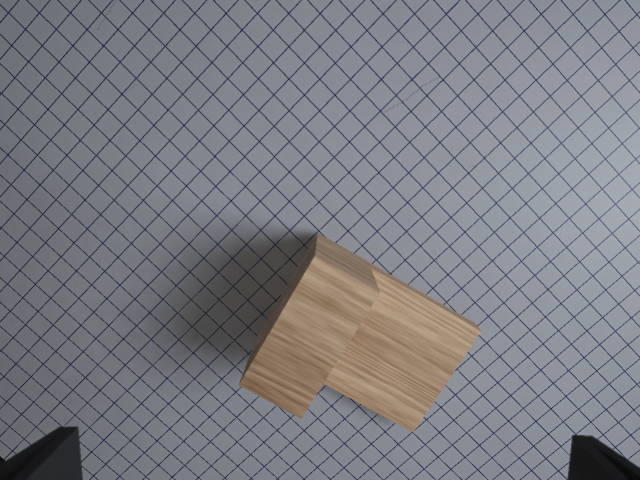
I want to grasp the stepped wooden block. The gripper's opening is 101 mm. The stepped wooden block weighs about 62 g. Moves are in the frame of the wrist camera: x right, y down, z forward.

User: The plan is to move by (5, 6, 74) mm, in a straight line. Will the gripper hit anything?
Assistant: No.

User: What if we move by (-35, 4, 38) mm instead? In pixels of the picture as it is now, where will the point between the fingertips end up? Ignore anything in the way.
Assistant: (197, 422)

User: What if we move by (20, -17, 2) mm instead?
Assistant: (415, 386)
